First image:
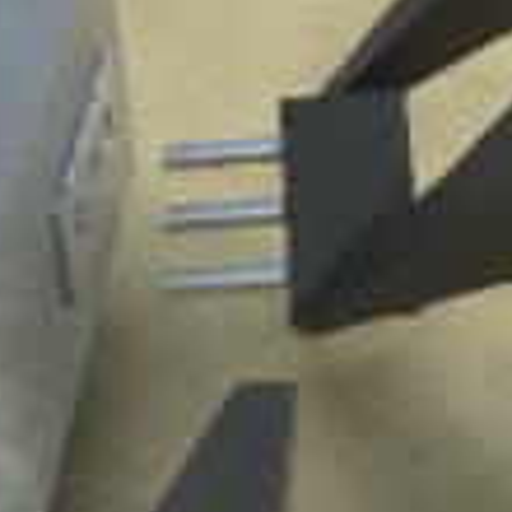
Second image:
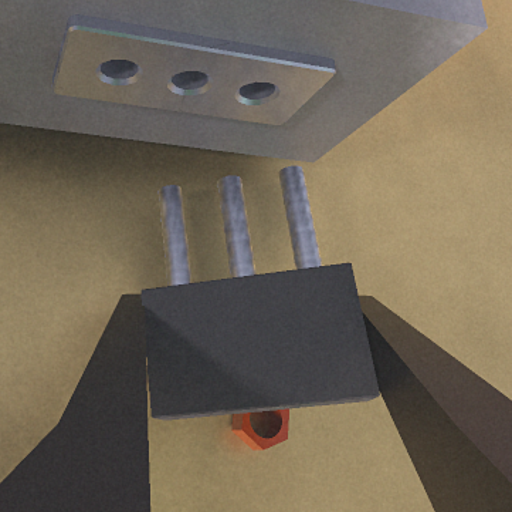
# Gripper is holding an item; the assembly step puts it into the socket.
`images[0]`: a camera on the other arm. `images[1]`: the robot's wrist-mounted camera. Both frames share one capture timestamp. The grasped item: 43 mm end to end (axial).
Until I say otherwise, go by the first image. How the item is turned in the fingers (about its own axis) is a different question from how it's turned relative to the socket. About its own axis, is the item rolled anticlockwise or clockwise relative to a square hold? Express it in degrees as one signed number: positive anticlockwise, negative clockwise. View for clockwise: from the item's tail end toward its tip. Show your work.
Across its tip, its midline runs from (163, 146) to (164, 295)
Square in the fingers, that would run from (165, 155) to (162, 287)
So it's rolled about 12° anticlockwise
Final answer: +12
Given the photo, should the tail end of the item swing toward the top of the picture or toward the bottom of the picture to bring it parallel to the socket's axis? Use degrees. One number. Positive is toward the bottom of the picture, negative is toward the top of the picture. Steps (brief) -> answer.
Tip at (164, 219)
30 mm back along its center line: (337, 206)
If it were straight, that would be at (338, 220)
The difference has a component of 13.6 px toward the top of the picture
At about 5.82 px/mm, that's 13.6 / 5.82 = 2.3 mm
Its tail end leans asin(2.3 / 30) = 4° that way, so its tip points toward the bottom of the picture
Final answer: +4
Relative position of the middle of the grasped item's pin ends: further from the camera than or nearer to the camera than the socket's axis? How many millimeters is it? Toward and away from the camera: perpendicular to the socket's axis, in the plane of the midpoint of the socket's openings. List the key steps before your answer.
The first image: tip at (164, 219), socket at (96, 171)
The second image: tip at (229, 180), socket at (190, 83)
Let g be the gap along the axis, d the offset away from the first image's camera, and s the offset downward in the first image
s ≈ 7.7 mm
In the first image it looks 11.6 mm out along the axis: 0.98 g + 0.21 d = 11.6
In the second image it looks 7.2 mm across the axis (right is positive): 0.53 d - 0.85 s = 7.2
Solving: g = 6.3 mm, d = 25.9 mm
Final answer: 25.9 mm further
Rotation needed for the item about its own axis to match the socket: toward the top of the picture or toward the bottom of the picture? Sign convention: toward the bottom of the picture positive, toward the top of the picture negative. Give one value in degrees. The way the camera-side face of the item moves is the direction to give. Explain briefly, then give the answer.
Across its tip, its midline runs from (163, 146) to (164, 295)
Matched to the socket, that would run from (168, 170) to (159, 272)
So it's rolled about 27° toward the bottom of the picture
Final answer: -27
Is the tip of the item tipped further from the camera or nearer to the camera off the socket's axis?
nearer
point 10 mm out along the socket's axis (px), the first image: (159, 171)
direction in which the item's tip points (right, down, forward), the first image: [-1.00, 0.07, -0.01]
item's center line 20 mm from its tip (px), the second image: (243, 278)
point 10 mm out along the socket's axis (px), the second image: (191, 138)
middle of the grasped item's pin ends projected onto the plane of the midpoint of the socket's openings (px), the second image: (227, 151)
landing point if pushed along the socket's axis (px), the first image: (127, 219)
